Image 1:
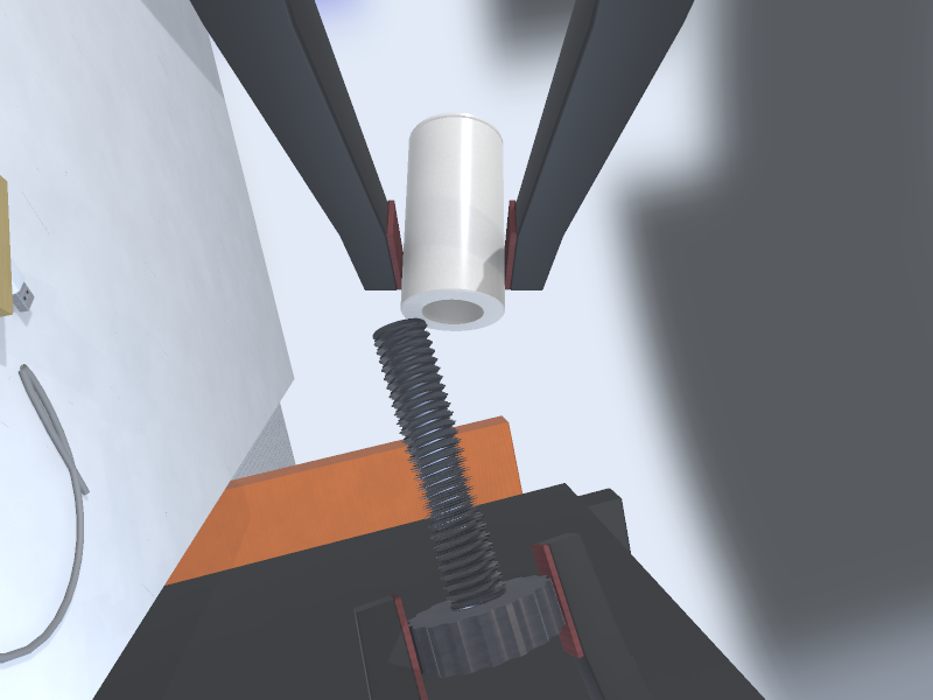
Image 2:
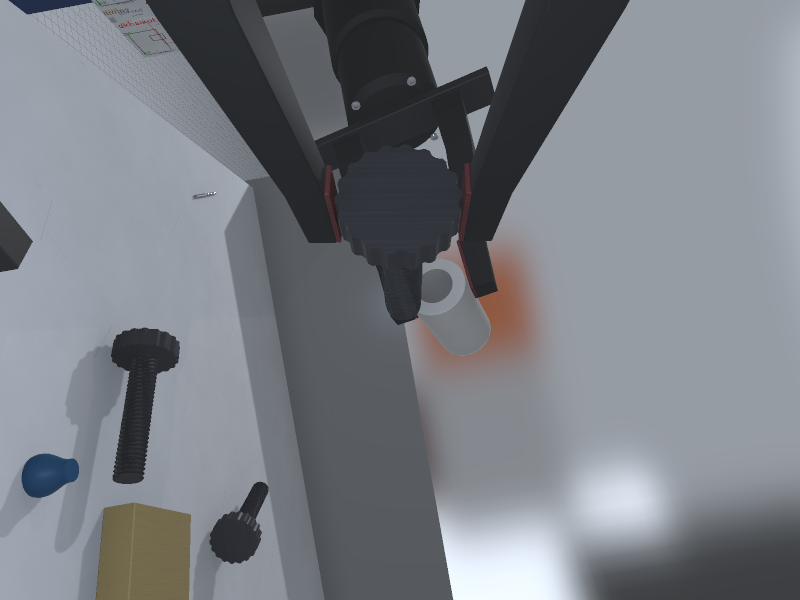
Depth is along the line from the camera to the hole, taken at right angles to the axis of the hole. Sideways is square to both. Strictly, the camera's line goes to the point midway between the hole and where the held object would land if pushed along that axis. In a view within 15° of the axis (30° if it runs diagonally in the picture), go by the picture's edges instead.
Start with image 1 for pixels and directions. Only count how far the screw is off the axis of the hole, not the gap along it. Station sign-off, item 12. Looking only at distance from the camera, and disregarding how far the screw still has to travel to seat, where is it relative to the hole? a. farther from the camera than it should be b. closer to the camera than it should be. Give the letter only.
a
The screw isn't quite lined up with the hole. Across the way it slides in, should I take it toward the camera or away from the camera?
toward
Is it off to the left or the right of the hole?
left
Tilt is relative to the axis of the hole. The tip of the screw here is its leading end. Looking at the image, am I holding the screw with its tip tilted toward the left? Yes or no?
Yes
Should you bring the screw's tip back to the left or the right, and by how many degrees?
The right, 18°
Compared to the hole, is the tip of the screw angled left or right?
Left.
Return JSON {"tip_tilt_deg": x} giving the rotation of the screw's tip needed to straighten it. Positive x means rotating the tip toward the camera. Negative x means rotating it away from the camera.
{"tip_tilt_deg": -6}
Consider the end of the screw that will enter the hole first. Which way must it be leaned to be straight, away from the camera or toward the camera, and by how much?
Away from the camera, 6°
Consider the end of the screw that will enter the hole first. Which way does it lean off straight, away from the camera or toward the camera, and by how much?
Toward the camera, 6°
